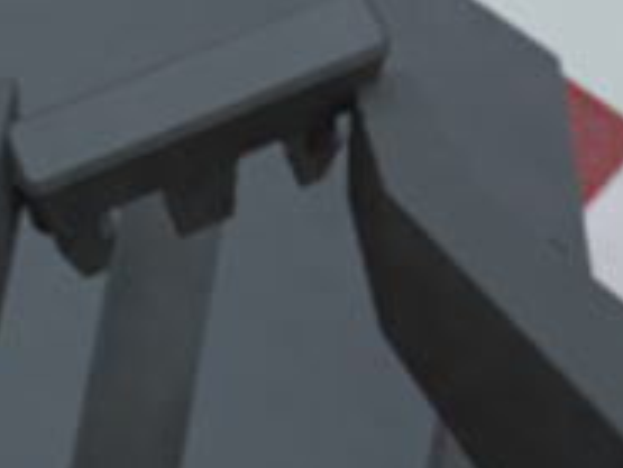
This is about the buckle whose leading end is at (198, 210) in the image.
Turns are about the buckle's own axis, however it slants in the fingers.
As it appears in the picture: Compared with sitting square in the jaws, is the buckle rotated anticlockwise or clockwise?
anticlockwise
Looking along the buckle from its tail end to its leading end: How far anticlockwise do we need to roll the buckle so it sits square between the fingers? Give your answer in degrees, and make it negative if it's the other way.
-23
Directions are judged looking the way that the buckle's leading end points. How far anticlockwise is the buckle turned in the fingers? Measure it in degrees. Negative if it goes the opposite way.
23
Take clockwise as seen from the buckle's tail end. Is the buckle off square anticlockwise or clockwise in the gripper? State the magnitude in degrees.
23° anticlockwise
